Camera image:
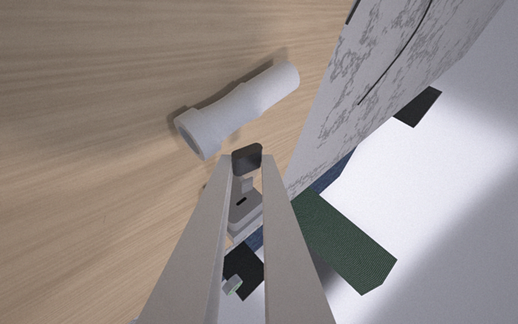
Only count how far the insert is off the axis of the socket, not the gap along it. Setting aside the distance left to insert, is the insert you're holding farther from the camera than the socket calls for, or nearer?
Nearer
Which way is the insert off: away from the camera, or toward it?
toward
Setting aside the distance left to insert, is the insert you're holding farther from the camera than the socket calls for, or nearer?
Nearer
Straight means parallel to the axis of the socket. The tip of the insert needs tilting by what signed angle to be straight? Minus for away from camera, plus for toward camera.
-2°
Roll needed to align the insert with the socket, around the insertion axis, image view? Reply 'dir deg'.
ccw 13
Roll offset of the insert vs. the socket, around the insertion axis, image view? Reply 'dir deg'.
cw 13
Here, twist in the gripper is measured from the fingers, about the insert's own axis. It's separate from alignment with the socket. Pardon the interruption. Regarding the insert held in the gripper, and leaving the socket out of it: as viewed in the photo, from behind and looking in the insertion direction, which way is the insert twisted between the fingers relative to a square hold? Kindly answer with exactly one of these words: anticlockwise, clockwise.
anticlockwise
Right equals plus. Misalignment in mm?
4 mm
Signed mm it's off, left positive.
-4 mm
